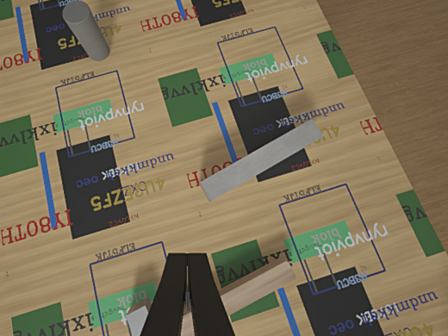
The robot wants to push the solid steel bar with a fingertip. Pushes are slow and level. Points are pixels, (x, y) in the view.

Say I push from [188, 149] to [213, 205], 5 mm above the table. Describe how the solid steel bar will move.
It slides, and turns counterclockwise by about 30° (seen from above).

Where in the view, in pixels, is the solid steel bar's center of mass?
[259, 160]
